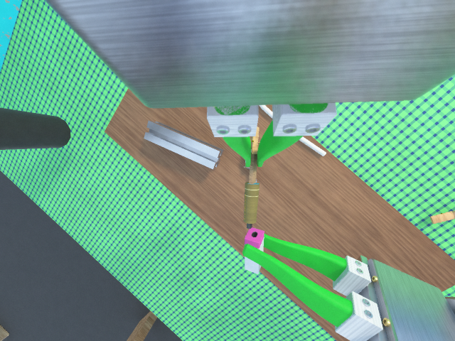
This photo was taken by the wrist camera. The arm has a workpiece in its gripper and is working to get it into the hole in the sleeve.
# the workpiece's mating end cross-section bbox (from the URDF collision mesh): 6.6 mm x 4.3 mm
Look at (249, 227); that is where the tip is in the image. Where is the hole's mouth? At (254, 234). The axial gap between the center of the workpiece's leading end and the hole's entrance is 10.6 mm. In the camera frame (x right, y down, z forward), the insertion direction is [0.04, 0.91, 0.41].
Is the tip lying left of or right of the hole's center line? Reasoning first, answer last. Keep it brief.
Tip at (249, 227), hole at (254, 234)
Gap along the axis ≈ 10.6 mm
Pushed straight in, it lands at (249, 236)
Its miss has a component of 5.3 px left
Scale that way ≈ 1.09 px/mm
Offset = 5.3 / 1.09 = 4.9 mm
Answer: left
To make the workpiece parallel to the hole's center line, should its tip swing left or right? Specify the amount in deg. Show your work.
Tip at (249, 227)
50 mm back along its center line: (253, 172)
If it were straight, that would be at (249, 177)
The difference has a component of 2.8 px right
At about 1.22 px/mm, that's 2.8 / 1.22 = 2.3 mm
Its rear end leans asin(2.3 / 50) = 3° that way, so its tip points left
Answer: right, 3°
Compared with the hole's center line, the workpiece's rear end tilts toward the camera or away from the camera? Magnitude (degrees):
away, 19°
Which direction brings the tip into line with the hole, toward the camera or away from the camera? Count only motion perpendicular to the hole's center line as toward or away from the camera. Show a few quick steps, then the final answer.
Tip at (249, 227), hole at (254, 234)
Gap along the axis ≈ 10.6 mm
Pushed straight in, it lands at (249, 236)
Its miss has a component of 2.5 px toward the camera
Scale that way ≈ 0.79 px/mm
Offset = 2.5 / 0.79 = 3.2 mm
Answer: away
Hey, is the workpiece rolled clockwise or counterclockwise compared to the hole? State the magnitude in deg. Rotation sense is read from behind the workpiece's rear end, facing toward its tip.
Unclear from this view: somewhere between 33° clockwise and 12° counterclockwise. A closer look or another angle would help.
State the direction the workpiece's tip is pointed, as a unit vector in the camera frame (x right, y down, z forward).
[-0.05, 0.99, 0.09]
